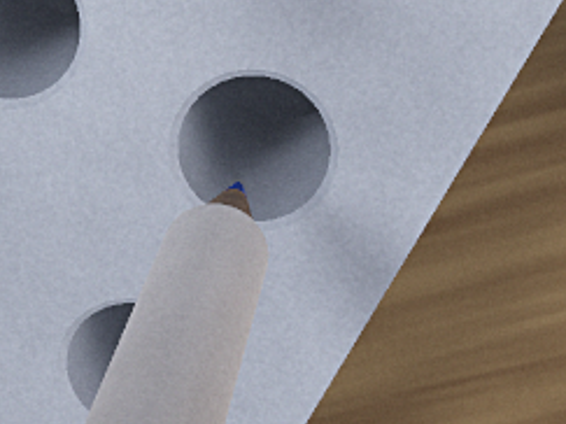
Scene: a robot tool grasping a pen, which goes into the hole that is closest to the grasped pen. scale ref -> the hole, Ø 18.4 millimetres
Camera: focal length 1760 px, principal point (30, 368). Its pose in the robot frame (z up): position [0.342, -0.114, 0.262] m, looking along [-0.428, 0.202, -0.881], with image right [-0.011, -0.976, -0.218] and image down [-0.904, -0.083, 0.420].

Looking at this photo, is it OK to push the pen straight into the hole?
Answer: Yes. It's lined up and straight, so push it straight in.

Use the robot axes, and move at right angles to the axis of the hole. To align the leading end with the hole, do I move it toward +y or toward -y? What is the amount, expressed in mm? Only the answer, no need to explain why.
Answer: 0.2 mm +y

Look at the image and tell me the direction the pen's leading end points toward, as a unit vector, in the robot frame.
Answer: [0.00, 0.00, -1.00]

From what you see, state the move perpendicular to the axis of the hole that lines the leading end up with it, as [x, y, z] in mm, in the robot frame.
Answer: [-1.6, 0.2, 0.0]

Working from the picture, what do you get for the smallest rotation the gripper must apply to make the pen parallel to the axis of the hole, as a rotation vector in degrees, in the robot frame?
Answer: [0, 0, 0]
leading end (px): (238, 186)
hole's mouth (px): (252, 152)
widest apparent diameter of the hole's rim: 154 px
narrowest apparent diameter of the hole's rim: 145 px
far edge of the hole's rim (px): (229, 220)
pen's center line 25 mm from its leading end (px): (209, 270)
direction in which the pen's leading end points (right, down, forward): [0.22, -0.42, 0.88]
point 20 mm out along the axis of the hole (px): (233, 208)
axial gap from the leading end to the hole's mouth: 17.1 mm
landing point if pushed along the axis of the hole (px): (254, 139)
